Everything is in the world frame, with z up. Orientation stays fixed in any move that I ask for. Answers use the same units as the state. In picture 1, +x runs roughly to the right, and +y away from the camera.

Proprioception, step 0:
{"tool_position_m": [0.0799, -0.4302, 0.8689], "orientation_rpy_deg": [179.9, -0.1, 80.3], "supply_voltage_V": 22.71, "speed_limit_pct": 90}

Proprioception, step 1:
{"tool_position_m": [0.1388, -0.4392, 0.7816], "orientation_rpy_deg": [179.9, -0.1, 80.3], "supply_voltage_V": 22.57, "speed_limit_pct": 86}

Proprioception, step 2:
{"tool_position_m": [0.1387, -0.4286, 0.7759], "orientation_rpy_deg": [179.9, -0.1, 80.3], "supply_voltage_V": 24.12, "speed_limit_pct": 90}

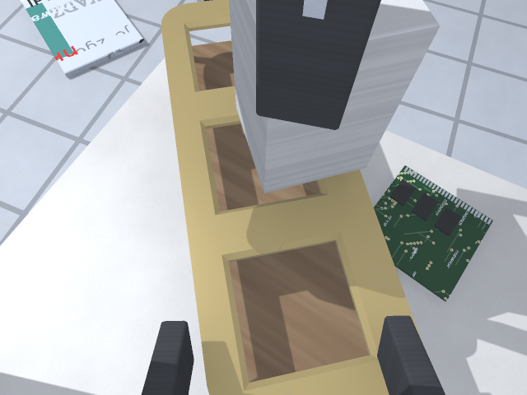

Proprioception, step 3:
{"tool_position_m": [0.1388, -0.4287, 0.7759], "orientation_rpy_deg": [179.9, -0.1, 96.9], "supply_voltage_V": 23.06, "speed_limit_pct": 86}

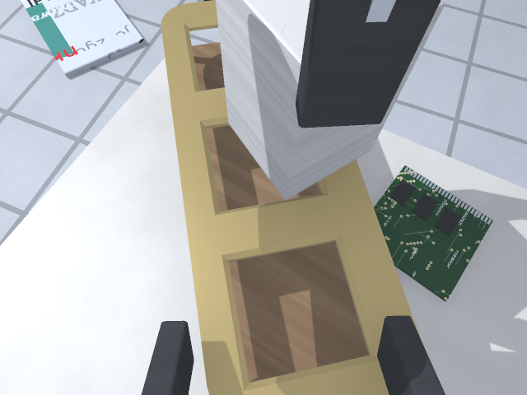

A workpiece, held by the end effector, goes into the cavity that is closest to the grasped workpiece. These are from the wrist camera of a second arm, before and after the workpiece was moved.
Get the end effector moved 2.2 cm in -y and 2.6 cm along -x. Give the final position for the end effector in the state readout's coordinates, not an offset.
[0.1128, -0.4507, 0.7759]
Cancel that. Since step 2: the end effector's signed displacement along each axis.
[0.0001, -0.0001, 0.0000]
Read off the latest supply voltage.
23.06 V
